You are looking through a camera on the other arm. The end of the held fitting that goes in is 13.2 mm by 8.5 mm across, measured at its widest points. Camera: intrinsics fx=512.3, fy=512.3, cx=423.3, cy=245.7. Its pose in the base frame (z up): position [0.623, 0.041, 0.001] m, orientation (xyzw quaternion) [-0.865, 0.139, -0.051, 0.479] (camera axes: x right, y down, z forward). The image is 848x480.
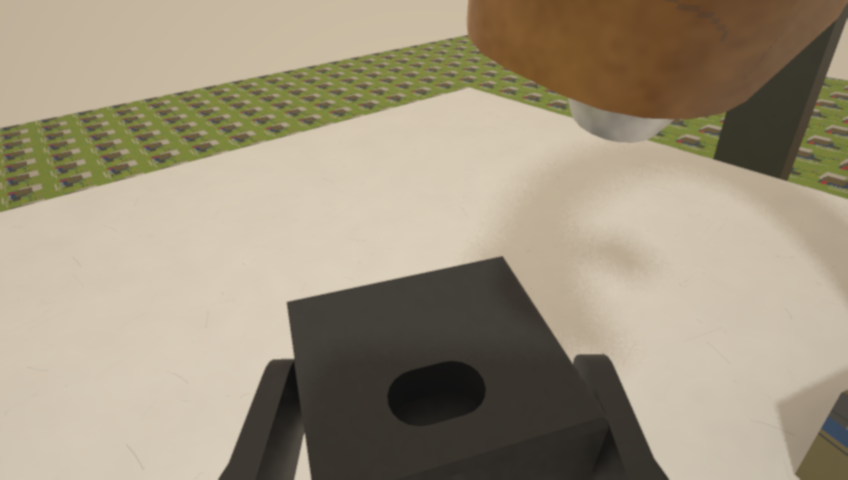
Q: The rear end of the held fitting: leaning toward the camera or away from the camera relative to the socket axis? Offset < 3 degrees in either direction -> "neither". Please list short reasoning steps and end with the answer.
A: If it were straight, the held fitting would be seen about 67° from end-on
It's seen about 61° from end-on
Its rear end leans 67 - 61 = 6° toward the camera, so its tip points away from the camera
=> toward

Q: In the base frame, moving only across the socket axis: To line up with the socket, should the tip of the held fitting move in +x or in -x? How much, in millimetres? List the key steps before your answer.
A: Move right ≈ -14.7 mm, along [0.87, -0.49, -0.07]
Move away from the camera ≈ -0.4 mm, along [0.49, 0.86, 0.12]
x: -14.7 × 0.87 + -0.4 × 0.49 = -13.0 mm
=> -x, 13.0 mm

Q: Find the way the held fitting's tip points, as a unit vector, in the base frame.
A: [0.00, 0.26, -0.97]

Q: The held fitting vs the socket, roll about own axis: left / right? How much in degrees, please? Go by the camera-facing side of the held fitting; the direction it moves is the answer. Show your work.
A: Across its tip, its midline runs from [591, 92] to [665, 126]
Matched to the socket, that would run from [605, 87] to [651, 132]
So it's rolled about 28° right
=> right, 28 degrees

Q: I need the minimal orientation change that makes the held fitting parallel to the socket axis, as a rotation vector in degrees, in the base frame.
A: [-7, 0, 0]

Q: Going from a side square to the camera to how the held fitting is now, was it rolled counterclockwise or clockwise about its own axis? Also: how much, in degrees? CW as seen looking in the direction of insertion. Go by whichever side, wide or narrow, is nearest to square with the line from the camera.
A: clockwise, 20 degrees

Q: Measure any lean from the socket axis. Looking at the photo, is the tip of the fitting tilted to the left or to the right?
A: To the left.
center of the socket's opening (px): [436, 391]
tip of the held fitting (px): [627, 108]
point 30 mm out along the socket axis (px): [440, 212]
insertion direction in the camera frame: [0.00, 0.77, 0.64]
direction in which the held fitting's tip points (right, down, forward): [-0.03, 0.68, 0.73]
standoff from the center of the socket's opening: 42.1 mm
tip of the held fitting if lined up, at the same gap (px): [442, 95]
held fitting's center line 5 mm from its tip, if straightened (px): [644, 44]
